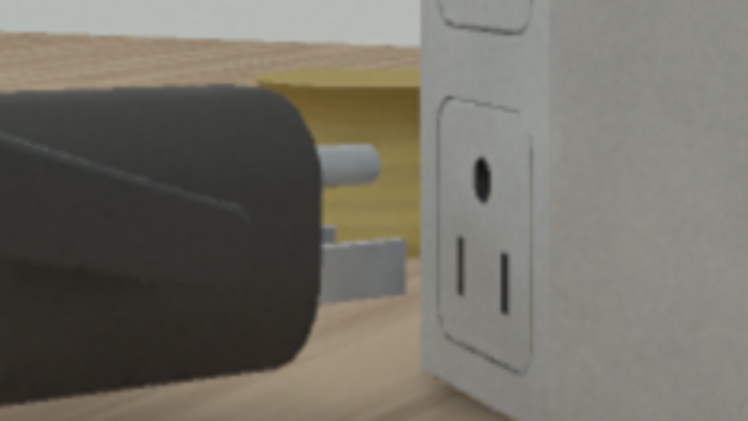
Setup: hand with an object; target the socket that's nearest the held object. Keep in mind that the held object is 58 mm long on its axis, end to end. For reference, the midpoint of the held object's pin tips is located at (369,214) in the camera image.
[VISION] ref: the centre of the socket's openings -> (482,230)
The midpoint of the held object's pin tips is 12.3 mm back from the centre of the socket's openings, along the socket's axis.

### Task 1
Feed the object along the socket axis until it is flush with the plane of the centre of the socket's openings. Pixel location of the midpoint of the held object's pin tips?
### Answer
(466,210)

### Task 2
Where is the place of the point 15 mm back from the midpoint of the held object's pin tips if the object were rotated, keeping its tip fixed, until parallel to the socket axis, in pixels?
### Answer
(246,220)

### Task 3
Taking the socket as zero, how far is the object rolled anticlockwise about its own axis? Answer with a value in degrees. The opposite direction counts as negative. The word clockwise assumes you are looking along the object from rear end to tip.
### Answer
0.0

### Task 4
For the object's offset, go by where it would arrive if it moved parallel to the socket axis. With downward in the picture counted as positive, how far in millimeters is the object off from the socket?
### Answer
-2.5 mm

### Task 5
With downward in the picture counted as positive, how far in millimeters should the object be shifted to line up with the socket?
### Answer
+2.5 mm

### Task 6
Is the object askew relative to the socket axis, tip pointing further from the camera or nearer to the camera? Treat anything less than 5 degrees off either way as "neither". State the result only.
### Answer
Further

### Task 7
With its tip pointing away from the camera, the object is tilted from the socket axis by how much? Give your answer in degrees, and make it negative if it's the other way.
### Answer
19.3

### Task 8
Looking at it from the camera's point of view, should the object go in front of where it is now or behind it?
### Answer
front

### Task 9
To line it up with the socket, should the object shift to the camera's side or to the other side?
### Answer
the camera's side
